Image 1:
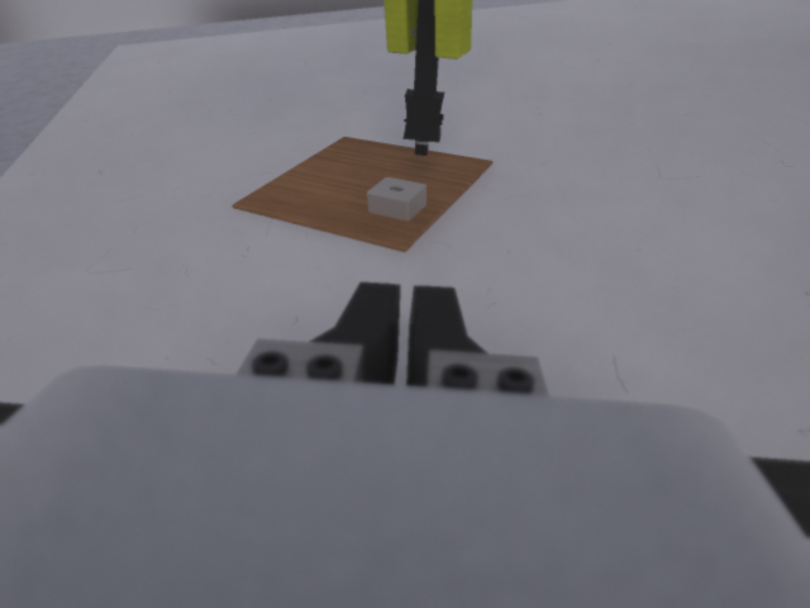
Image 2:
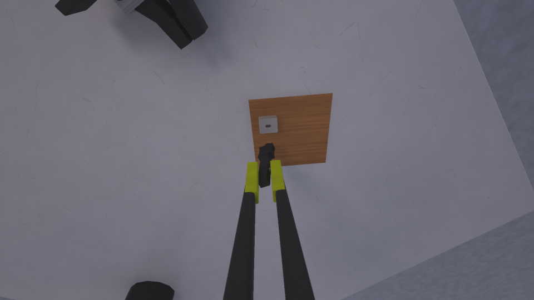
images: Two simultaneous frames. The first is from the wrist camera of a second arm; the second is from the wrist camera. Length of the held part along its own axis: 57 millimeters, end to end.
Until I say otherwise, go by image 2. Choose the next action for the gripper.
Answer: Swing the held part's rear end 6° right, pivoting on its tip. Roll it 21° clockwise, as seen from its rear end. Shift the held part 2.8 mm right and 15.8 mm to the near side. Then slide it straight in.

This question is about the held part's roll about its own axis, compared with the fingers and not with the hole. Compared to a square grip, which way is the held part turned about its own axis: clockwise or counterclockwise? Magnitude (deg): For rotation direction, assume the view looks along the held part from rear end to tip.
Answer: Unclear from this view: somewhere between 9° clockwise and 26° counterclockwise. A closer look or another angle would help.

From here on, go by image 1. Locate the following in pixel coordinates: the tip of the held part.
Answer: [421, 154]

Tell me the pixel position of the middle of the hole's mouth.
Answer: [396, 188]

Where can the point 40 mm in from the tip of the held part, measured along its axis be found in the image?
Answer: [428, 40]

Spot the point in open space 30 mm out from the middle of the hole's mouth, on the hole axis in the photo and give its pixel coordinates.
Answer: [391, 106]

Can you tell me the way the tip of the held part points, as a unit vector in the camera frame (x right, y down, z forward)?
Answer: [-0.04, 0.76, 0.65]

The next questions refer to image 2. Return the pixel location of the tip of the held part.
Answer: [267, 144]

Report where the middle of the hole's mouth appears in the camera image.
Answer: [268, 126]

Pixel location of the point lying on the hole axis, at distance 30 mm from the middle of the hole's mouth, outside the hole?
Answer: [270, 141]

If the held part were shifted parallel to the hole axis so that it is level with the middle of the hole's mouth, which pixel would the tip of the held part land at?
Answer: [267, 140]

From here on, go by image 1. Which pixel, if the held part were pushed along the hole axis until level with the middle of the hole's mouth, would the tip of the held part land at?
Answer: [421, 173]

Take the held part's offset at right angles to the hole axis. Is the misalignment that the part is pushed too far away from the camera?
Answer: Yes
